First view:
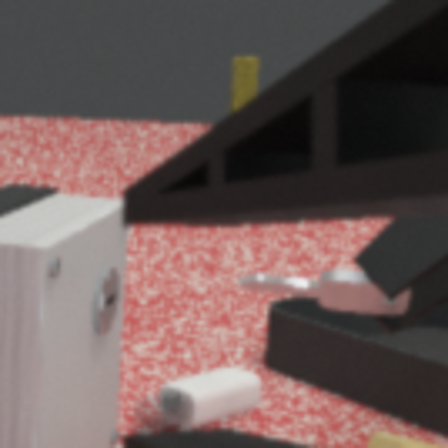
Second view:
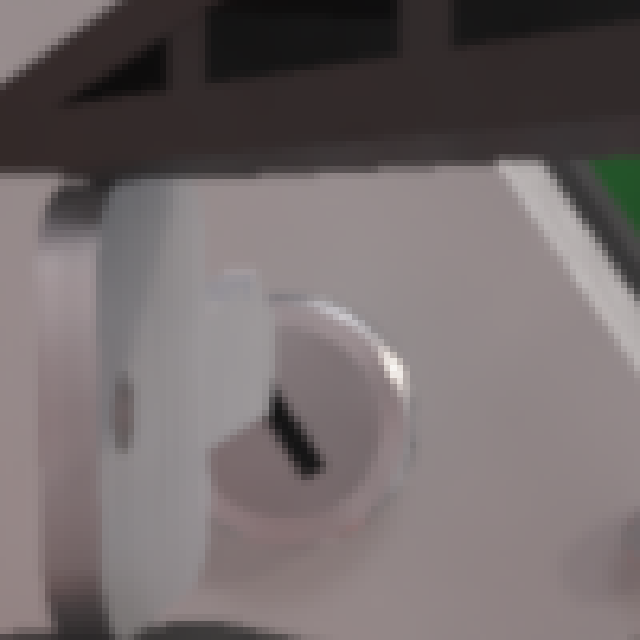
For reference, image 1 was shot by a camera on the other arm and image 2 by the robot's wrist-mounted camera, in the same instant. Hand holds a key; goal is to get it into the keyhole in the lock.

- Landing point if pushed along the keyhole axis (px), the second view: (370, 309)
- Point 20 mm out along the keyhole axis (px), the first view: (181, 308)
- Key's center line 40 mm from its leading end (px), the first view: (398, 296)
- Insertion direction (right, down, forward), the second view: [0.40, -0.03, 0.92]
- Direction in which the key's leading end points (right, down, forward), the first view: [-0.96, -0.10, 0.26]

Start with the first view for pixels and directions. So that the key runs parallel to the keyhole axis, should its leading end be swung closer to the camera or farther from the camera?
Farther

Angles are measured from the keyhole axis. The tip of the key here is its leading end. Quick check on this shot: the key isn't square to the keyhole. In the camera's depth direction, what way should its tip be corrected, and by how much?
Away from the camera, 2.4°

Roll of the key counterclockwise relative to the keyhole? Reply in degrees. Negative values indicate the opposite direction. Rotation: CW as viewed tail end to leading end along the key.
-33.0

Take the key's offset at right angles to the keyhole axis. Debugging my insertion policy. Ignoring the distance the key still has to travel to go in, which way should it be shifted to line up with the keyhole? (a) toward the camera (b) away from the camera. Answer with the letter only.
b
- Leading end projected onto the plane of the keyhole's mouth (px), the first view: (108, 266)
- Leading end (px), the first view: (238, 280)
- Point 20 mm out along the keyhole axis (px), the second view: (218, 448)
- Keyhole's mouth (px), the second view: (282, 422)
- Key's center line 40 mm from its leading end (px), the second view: (83, 417)
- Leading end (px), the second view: (261, 336)
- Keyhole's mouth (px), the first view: (110, 300)

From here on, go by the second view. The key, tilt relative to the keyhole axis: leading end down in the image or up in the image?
Up

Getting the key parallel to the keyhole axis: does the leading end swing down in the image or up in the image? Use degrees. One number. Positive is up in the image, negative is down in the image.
-2.1

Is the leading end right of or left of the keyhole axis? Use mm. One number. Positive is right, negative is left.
+7
